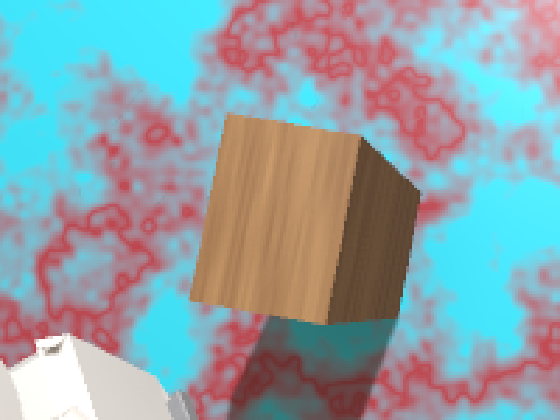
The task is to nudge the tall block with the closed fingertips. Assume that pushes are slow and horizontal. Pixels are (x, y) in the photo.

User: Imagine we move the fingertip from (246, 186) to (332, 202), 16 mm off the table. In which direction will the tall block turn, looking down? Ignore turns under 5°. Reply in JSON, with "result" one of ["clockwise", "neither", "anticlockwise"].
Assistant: {"result": "clockwise"}
